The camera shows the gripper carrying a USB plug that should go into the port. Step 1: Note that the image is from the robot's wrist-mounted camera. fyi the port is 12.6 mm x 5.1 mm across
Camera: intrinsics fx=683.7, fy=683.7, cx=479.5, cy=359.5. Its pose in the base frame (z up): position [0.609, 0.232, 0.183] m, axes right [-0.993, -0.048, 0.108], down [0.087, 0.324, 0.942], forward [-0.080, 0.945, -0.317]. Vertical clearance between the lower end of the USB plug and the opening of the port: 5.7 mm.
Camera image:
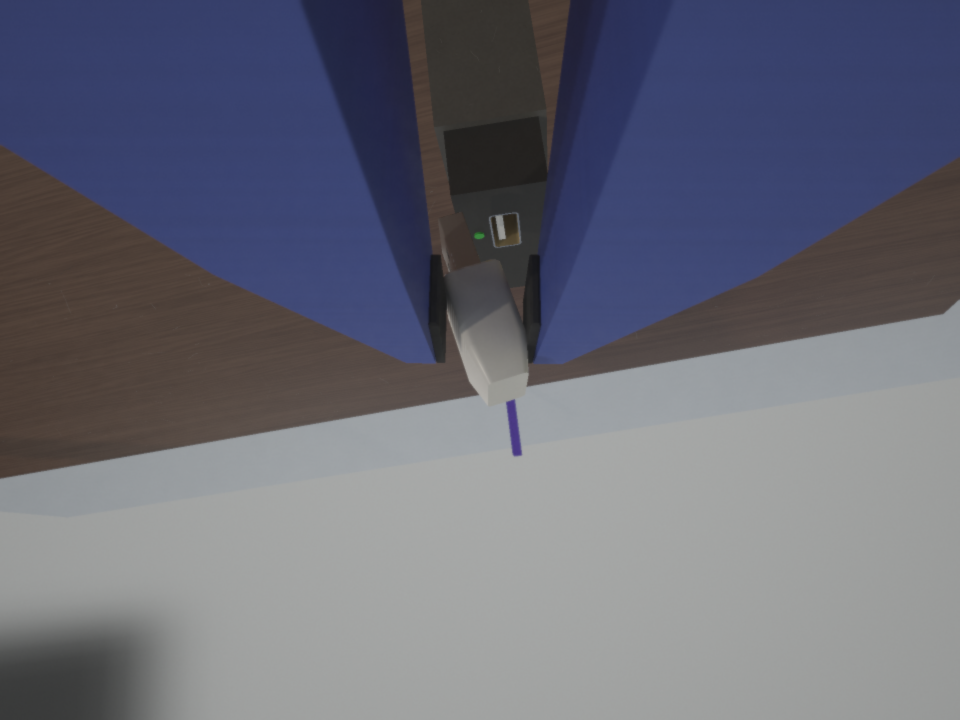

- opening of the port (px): (505, 230)
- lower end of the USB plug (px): (451, 232)
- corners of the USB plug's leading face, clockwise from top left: (437, 217), (462, 210), (464, 245), (441, 251)
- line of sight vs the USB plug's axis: 60°
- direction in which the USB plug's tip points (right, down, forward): [-0.31, -0.89, 0.33]
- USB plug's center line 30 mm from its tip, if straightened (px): (468, 390)
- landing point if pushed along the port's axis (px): (448, 204)
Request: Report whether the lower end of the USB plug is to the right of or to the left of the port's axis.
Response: left
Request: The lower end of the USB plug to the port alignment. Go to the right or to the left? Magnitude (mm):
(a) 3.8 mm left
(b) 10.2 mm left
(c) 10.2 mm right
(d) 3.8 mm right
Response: c
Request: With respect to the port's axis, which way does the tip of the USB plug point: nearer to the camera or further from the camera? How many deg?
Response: further, 1°
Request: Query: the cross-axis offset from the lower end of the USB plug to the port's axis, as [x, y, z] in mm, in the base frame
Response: [-11.5, 11.1, 0.0]
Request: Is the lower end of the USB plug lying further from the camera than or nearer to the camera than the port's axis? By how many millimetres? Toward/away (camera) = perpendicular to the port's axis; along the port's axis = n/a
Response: nearer, 12.3 mm
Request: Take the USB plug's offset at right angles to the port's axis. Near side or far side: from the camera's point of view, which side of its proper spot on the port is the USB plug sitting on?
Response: Near side
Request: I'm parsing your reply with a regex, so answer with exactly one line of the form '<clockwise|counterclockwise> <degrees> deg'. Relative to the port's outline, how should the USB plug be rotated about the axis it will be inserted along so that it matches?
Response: counterclockwise 6 deg
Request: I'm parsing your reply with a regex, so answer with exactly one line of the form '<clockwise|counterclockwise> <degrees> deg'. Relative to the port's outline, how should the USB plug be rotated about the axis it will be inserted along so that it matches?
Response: counterclockwise 6 deg
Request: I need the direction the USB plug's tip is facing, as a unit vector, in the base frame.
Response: [0.20, 0.04, -0.98]
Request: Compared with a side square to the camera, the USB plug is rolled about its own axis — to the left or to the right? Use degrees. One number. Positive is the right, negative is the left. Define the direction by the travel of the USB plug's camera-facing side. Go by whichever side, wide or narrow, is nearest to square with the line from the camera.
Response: 7
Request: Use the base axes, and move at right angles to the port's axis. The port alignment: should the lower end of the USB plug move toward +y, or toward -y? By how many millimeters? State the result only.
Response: +y, 11.1 mm
